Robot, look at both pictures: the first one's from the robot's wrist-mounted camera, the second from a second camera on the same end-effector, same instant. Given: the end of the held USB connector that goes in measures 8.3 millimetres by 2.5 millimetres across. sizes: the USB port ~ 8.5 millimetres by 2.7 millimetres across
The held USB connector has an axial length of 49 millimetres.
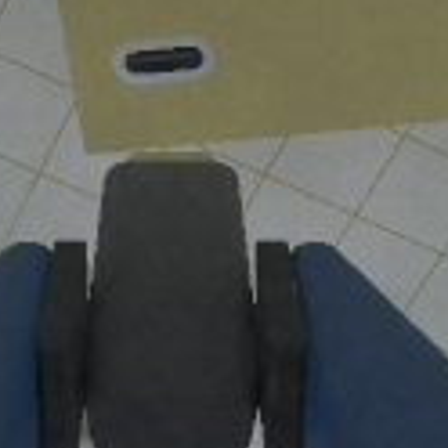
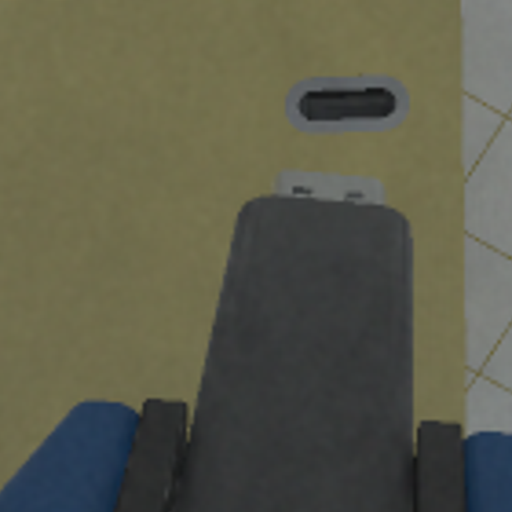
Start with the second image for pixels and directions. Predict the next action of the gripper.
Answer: Tilt the held USB connector's rear end 4.6° right and 7.8° closer to the camera, pivoting on its tip. Twist it 7.4° counterclockwise, as seen from its rear end. Shift the held USB connector 2.0 mm right. Then guide it straight in.
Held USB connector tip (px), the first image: (171, 163)
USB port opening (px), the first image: (163, 60)
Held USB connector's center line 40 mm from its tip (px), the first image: (171, 364)
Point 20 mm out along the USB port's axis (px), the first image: (151, 148)
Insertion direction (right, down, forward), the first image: [0.05, -0.47, 0.88]
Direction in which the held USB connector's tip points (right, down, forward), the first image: [0.00, -0.33, 0.94]
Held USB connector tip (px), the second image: (329, 187)
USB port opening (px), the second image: (347, 104)
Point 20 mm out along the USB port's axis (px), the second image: (355, 178)
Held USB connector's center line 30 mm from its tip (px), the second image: (301, 441)
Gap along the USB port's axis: 22.7 mm
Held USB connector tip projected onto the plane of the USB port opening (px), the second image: (324, 101)
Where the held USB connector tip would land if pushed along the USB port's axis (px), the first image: (182, 61)
